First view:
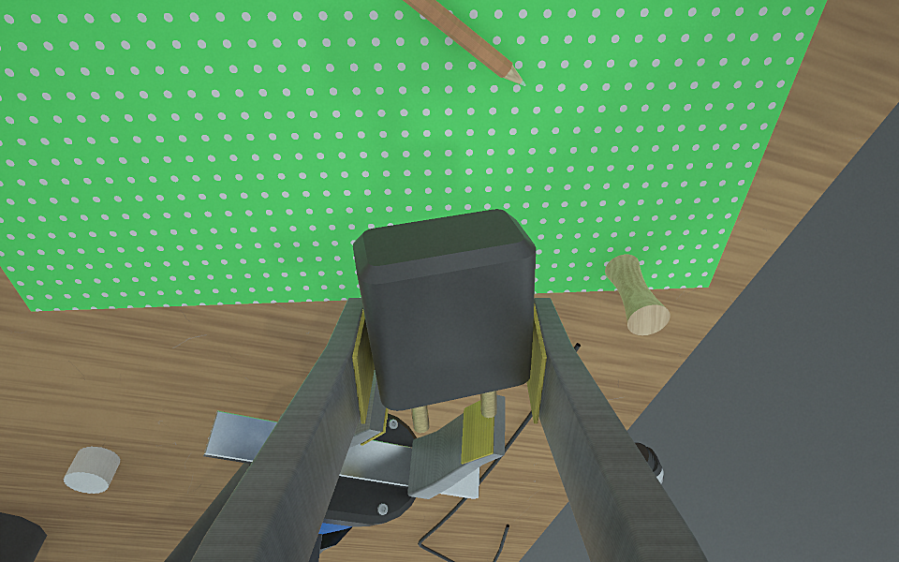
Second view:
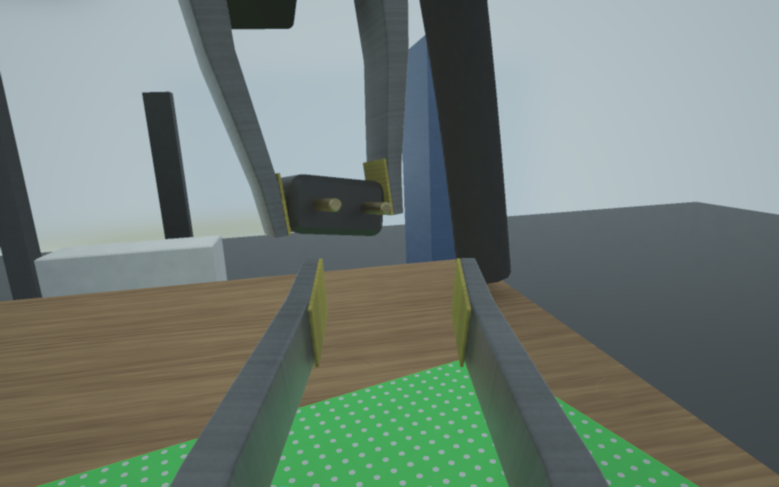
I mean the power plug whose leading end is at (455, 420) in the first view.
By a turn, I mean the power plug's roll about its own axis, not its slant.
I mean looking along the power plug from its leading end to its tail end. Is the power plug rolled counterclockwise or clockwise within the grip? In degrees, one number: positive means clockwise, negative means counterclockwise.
12.9

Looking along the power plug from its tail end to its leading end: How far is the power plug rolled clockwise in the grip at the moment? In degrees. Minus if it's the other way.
-12.9

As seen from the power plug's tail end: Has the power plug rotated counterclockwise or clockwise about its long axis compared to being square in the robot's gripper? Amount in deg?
12.9° counterclockwise
